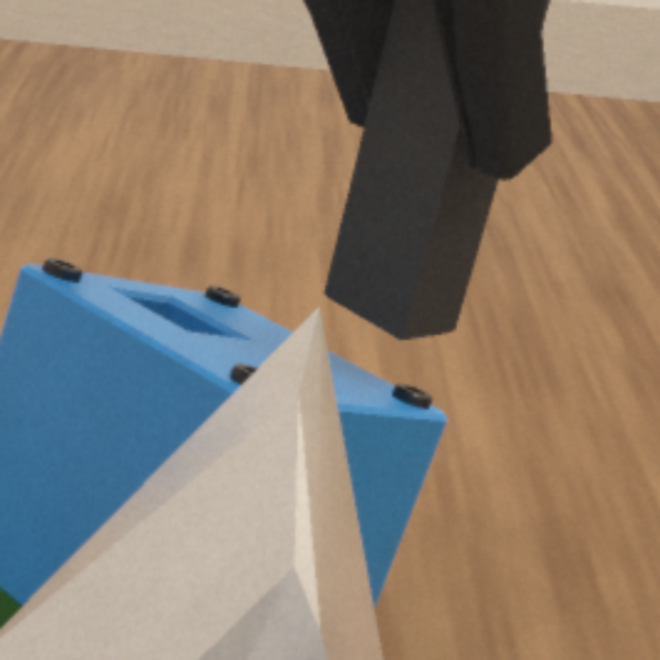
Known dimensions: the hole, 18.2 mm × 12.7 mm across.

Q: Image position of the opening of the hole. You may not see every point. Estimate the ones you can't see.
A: [180, 313]
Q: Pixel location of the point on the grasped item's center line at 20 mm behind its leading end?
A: [420, 193]
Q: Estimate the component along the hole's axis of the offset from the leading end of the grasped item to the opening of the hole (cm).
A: 1.0
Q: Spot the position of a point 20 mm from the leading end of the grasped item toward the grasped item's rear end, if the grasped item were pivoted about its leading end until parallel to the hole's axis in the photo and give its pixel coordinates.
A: [433, 192]
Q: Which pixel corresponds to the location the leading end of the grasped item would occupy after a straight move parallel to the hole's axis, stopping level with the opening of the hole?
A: [365, 376]
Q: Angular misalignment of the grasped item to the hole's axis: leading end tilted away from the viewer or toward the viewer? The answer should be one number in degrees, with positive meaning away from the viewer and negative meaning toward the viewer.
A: 12
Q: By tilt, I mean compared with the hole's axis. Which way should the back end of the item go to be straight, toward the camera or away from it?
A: Away from the camera, by 12°.
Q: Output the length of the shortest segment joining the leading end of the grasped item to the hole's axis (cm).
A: 3.1
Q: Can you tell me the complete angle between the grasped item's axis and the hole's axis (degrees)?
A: 13
